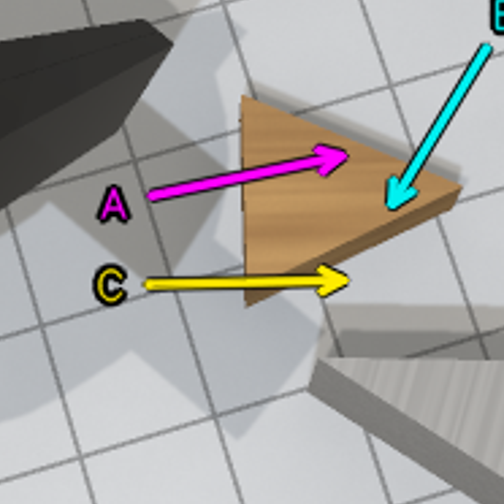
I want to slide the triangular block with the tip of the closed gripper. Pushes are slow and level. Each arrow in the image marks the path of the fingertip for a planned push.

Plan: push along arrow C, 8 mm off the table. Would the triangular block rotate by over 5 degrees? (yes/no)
yes

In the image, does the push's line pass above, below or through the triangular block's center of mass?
Below it

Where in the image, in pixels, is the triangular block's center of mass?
(314, 200)

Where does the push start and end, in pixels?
From (148, 284) to (343, 280)
